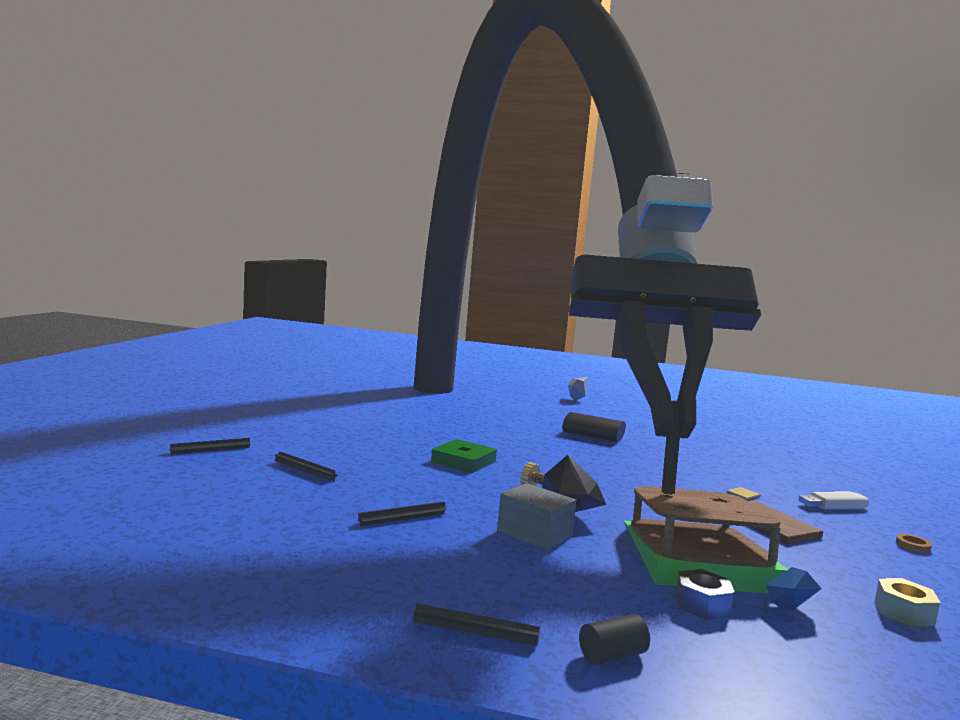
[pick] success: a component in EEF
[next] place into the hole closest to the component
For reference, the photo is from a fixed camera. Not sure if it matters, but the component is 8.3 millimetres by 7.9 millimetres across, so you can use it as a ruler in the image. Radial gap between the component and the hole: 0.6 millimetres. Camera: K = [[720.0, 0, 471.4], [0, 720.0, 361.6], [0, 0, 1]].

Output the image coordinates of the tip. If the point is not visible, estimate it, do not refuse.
[667, 493]
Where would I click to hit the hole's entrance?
[666, 495]
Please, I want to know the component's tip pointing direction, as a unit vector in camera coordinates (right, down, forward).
[-0.08, 1.00, 0.02]
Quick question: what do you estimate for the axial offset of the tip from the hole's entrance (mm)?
1.6
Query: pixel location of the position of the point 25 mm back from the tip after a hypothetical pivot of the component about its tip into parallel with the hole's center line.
[671, 453]
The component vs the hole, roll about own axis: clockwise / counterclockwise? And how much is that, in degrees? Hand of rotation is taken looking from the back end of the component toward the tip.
Can't tell exactly from this view: probably between 9.0° clockwise and 25.0° counterclockwise. I'd look again from closer, or from another side.
